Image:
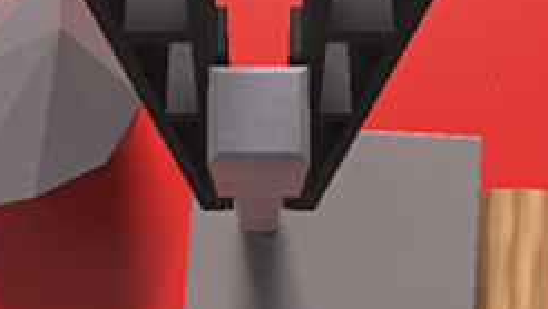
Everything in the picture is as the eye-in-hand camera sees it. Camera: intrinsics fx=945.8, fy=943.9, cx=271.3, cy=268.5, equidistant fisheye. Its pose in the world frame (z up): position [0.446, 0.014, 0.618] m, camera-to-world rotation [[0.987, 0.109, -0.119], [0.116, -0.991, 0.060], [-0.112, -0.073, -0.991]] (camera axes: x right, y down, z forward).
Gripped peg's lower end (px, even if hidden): [258, 212]
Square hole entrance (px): [259, 213]
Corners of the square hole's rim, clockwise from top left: [240, 192], [281, 194], [278, 234], [238, 232]
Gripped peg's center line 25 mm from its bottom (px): [258, 192]
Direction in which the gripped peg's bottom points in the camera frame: [-0.01, 0.06, 1.00]
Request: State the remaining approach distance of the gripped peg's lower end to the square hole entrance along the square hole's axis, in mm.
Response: Can't tell exactly when looking along the axis: probably 0 to 15 mm. A look from the side would settle it.
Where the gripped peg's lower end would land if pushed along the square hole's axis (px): [259, 213]
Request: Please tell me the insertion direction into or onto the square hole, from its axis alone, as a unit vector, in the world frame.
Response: [0.00, 0.00, -1.00]
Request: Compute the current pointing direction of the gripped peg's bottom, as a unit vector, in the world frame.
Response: [-0.13, -0.01, -0.99]
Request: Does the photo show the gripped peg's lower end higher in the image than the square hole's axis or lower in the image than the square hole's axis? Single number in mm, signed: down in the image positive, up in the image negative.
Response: 0.1
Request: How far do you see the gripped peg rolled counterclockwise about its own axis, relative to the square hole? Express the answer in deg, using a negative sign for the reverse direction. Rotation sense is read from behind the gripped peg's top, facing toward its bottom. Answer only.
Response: 4.0
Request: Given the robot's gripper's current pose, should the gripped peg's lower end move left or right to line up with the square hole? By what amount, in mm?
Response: 0.0 mm
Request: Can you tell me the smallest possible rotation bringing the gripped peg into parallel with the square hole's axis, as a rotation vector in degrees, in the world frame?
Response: [0, -7, 0]
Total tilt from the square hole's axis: 7.2°
